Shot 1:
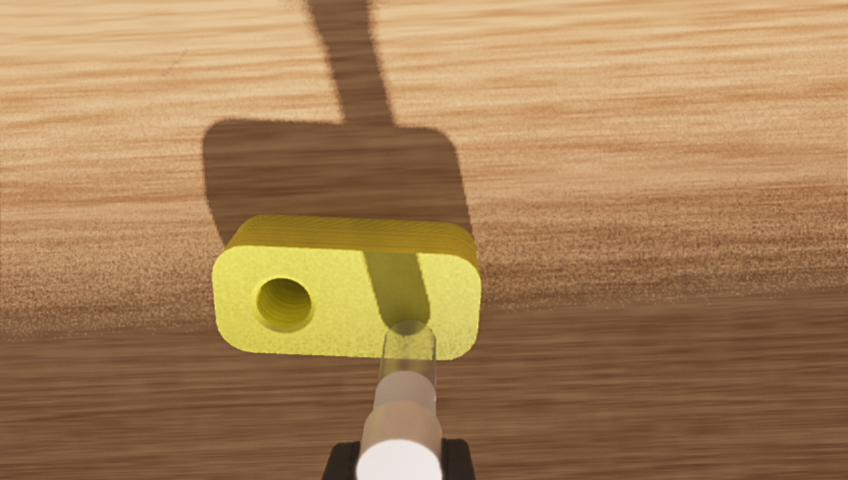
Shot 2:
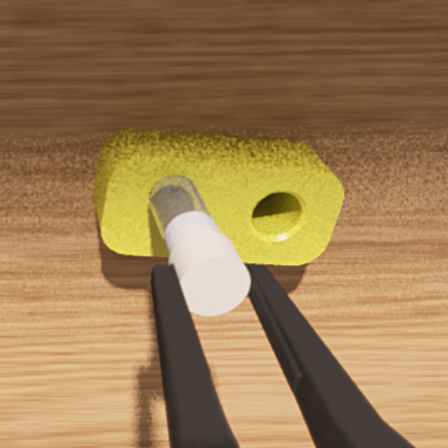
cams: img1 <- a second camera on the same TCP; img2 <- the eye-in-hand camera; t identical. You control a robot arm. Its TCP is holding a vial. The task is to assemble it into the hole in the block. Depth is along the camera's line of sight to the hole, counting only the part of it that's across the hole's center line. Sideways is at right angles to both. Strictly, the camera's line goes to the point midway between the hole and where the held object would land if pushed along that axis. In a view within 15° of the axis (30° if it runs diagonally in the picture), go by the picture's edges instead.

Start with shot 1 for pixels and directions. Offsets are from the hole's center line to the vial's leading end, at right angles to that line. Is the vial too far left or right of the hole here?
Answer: right
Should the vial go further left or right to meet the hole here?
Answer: left
